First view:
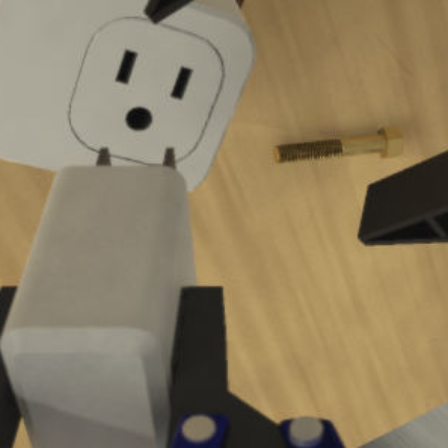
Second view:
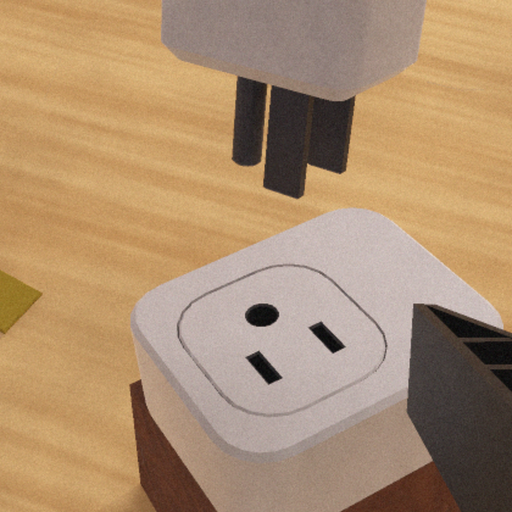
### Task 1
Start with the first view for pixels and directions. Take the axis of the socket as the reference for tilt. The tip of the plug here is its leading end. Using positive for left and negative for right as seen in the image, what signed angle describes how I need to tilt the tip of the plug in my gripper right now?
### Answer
15°

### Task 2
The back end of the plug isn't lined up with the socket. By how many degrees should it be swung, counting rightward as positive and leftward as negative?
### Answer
+15°

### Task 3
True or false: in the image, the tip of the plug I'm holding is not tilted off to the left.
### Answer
True

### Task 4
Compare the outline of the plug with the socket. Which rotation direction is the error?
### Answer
Counterclockwise

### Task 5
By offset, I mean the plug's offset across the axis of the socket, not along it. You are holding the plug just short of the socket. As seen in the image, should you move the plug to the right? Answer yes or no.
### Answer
Yes

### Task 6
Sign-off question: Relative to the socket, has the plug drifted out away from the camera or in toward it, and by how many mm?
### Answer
Out away from the camera, 1.8 mm

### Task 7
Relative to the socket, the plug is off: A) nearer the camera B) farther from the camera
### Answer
B
